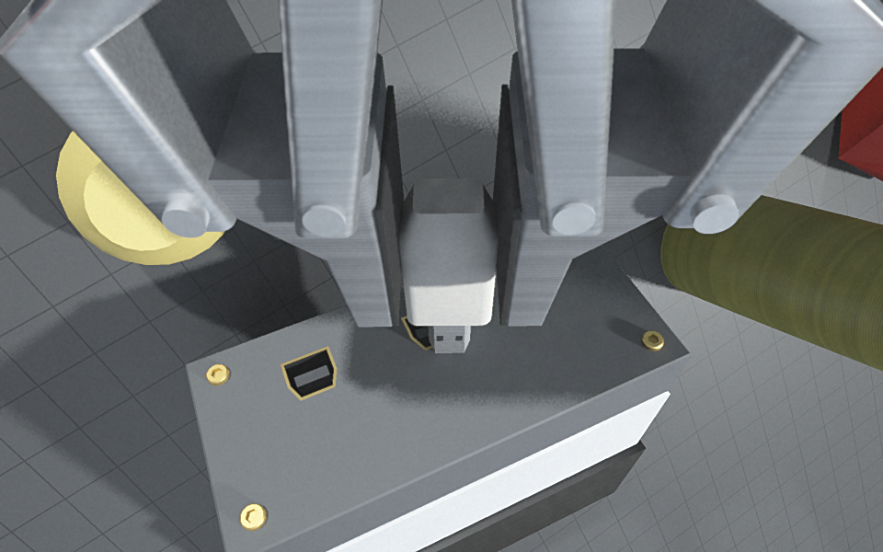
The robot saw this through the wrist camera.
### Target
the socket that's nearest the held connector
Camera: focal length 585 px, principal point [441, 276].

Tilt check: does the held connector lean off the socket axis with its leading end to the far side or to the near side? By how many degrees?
0.0°

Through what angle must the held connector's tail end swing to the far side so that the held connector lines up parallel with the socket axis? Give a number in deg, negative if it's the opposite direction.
0.0

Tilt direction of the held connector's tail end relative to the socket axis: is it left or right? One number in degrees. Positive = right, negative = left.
0.0

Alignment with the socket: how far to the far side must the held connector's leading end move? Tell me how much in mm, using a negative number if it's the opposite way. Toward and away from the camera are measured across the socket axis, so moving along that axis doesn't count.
+2.7

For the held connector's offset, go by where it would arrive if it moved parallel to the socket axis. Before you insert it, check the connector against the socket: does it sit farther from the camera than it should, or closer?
Closer

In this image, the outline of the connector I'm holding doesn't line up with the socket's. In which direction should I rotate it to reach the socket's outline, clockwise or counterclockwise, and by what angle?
Counterclockwise, 24.5°.

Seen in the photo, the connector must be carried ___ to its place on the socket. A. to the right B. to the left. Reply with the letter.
B

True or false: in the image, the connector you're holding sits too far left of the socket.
False
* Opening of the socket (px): [431, 326]
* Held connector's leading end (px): [449, 337]
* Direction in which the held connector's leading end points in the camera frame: [0.02, 0.60, 0.80]
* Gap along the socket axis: 0.2 mm
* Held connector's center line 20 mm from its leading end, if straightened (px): [449, 276]
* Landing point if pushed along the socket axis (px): [449, 337]
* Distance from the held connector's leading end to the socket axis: 4.4 mm
